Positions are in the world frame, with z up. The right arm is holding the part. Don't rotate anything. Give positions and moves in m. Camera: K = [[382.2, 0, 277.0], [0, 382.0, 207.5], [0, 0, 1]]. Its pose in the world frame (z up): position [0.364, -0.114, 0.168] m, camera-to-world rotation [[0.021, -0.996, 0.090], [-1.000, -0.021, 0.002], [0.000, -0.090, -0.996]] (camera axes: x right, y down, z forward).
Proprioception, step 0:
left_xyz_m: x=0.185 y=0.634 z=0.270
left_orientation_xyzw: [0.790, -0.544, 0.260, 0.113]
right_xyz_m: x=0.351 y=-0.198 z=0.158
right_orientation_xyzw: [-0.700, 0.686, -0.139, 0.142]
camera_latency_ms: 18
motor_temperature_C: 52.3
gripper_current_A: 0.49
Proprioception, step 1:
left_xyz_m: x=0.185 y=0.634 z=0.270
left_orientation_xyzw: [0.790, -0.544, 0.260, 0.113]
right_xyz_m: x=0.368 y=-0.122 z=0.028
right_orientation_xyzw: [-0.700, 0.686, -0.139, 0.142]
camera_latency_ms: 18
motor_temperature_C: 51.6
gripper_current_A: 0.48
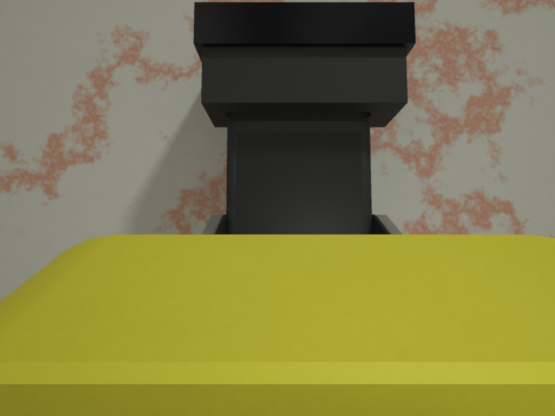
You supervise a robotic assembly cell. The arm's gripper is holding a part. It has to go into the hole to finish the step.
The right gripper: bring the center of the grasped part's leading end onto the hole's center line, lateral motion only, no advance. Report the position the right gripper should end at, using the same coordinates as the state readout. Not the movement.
x=0.368 y=-0.122 z=0.028
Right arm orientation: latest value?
[-0.700, 0.686, -0.139, 0.142]
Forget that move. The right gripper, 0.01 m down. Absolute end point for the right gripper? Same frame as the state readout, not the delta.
x=0.368 y=-0.122 z=0.018
